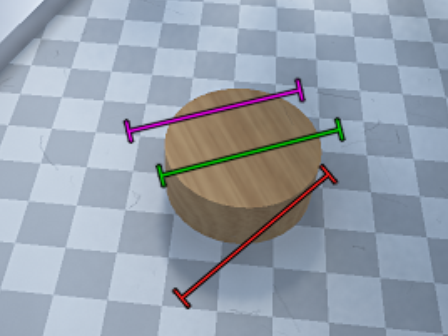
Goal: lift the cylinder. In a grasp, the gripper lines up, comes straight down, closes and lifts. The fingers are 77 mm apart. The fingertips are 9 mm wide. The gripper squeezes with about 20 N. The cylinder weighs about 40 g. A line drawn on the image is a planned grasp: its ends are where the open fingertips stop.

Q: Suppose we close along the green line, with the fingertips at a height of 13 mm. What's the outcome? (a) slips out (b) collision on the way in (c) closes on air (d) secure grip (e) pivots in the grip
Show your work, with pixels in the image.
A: Open fingertips: (161, 175) and (339, 129)
Way in: clear.
The fingers overlap it by 11 mm from their tips.
Width at the pads: 59 mm
Once gripped, the pads press on it head-on.
Weight: about 40 g
Center of mass: (240, 163), 3 mm horizontally from the middle of where it's gripped
The pads can hold that.
Answer: d
